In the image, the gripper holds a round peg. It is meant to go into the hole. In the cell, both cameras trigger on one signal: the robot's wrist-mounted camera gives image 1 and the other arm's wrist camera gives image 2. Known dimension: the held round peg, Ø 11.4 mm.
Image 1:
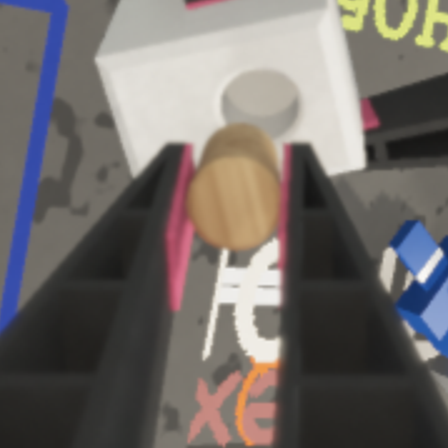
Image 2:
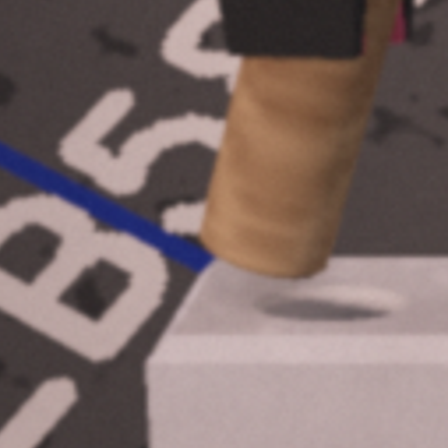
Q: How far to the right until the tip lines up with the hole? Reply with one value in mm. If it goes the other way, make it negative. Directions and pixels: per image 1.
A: +1.9
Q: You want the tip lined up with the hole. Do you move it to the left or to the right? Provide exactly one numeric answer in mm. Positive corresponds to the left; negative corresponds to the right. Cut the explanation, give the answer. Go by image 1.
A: -1.9
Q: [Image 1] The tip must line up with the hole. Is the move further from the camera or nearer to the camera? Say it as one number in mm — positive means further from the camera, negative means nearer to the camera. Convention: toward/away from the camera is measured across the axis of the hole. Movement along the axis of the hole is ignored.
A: -7.2
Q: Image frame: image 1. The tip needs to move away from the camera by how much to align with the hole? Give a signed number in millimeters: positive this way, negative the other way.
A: -7.2
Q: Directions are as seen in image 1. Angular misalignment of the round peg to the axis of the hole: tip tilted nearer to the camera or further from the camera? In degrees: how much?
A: Further, 17°
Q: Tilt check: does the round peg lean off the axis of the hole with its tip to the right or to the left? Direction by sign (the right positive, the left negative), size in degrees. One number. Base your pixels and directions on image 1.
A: 0
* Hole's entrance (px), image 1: (258, 108)
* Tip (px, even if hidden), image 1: (239, 160)
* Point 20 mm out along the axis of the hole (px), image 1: (252, 168)
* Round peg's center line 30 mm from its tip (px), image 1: (235, 197)
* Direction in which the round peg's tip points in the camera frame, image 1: [-0.02, -0.15, 0.99]
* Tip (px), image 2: (261, 255)
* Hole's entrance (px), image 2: (331, 303)
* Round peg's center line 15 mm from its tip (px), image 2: (305, 88)
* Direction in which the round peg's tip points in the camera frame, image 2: [-0.28, 0.88, 0.39]
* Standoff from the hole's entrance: 3.2 mm
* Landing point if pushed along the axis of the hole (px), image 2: (263, 292)
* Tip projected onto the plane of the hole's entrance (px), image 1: (240, 151)
